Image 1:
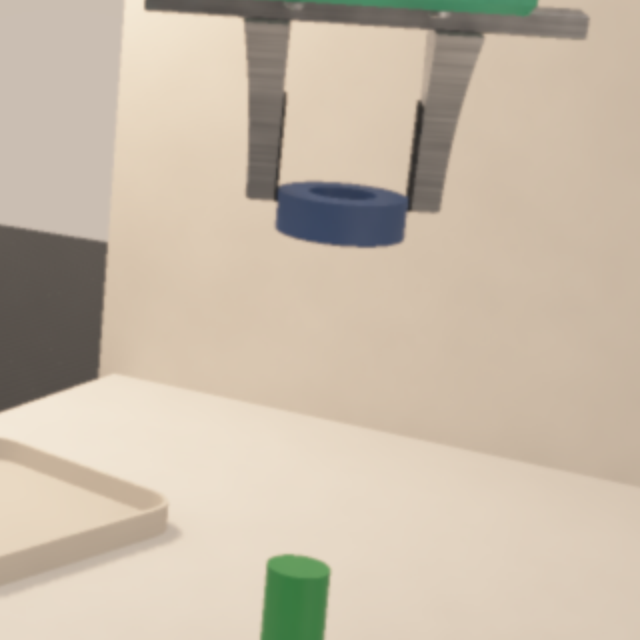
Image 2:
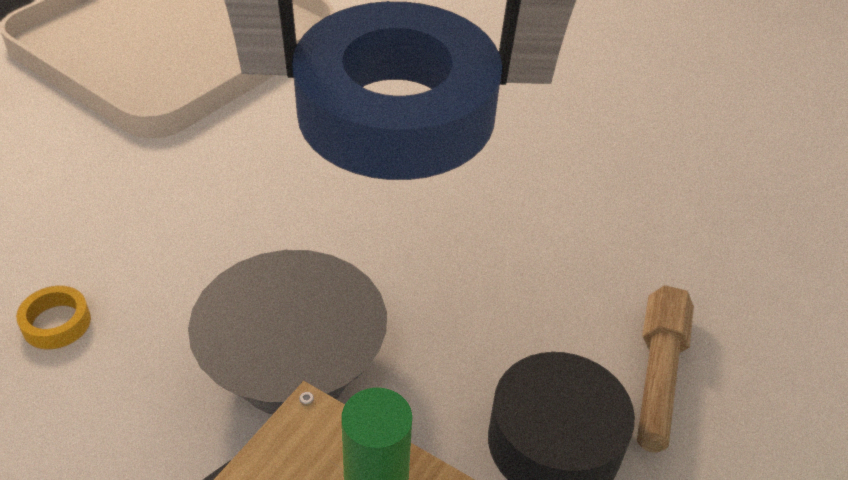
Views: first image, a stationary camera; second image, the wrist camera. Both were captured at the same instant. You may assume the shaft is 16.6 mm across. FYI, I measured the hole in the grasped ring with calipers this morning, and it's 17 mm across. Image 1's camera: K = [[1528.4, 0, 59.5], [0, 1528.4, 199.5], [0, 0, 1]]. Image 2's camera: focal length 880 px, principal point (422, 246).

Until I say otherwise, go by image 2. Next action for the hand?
Swing the grasped ring's tail end 3.1 degrees away from the camera, pivoting on its lower end. Shift the grasped ring 2.7 mm left. Then push it straight on.
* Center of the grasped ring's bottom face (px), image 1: (339, 233)
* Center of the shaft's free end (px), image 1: (298, 566)
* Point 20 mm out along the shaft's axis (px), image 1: (305, 491)
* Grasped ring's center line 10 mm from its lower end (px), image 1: (342, 194)
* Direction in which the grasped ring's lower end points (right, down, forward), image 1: [-0.06, 0.98, 0.19]
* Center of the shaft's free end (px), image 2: (376, 416)
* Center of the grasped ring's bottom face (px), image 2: (396, 112)
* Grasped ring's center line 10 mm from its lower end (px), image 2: (397, 62)
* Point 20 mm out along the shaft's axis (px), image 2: (377, 364)
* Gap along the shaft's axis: 87.5 mm
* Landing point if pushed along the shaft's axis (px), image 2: (388, 415)
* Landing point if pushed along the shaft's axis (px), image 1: (309, 566)
